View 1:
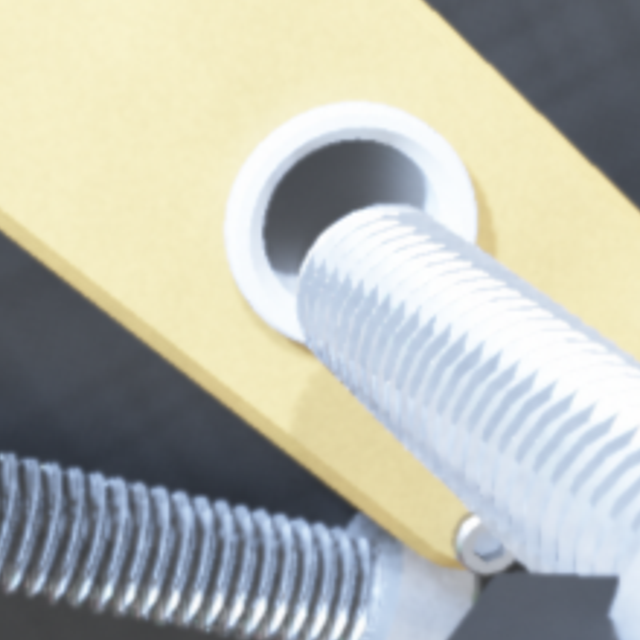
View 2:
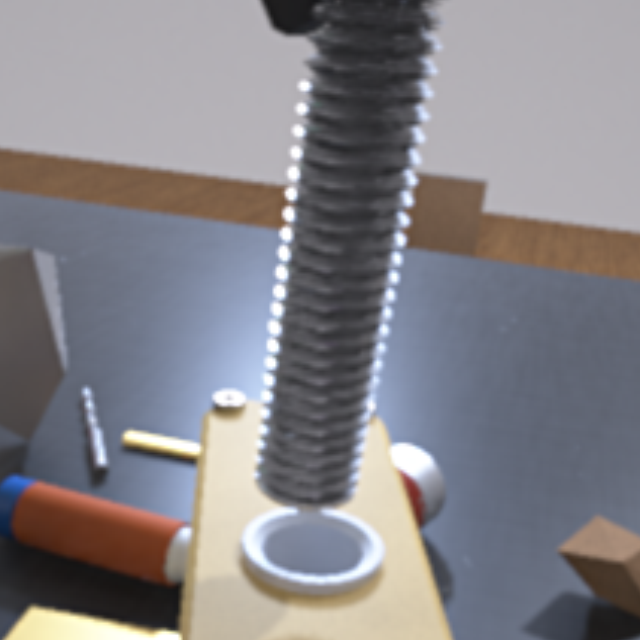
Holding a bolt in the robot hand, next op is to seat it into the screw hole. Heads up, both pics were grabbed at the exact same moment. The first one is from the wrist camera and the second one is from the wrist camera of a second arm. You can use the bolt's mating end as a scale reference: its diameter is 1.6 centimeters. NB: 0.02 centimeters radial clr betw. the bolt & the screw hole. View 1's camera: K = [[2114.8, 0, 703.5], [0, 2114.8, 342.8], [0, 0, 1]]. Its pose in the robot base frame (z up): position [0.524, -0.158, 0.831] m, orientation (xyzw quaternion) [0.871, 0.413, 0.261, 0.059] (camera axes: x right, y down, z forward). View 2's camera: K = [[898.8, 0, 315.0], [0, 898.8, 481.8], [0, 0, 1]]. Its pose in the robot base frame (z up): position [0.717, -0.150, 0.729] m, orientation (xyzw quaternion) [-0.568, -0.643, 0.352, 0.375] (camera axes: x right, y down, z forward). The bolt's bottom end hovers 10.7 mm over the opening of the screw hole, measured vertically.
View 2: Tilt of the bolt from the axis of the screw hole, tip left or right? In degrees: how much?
left, 3 deg
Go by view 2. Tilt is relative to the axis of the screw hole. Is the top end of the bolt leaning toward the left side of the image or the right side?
Right side
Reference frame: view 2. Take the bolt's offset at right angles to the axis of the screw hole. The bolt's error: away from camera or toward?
Toward the camera.
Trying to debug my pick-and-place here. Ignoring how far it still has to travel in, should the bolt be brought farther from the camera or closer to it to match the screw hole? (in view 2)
Farther
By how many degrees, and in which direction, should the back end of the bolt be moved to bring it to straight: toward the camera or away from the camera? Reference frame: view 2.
3°, away from the camera
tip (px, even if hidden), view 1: x=380, y=291
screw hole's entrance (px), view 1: x=357, y=232
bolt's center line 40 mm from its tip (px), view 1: x=581, y=460
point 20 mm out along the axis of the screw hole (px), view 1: x=422, y=299
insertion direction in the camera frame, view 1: [-0.41, -0.32, 0.86]
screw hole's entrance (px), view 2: x=313, y=542
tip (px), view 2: x=305, y=485
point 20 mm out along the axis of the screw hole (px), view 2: x=324, y=428
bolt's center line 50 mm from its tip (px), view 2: x=358, y=143
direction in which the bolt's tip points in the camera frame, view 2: [-0.14, 0.85, 0.51]
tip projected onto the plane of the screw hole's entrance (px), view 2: x=299, y=544
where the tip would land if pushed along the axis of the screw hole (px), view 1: x=348, y=256
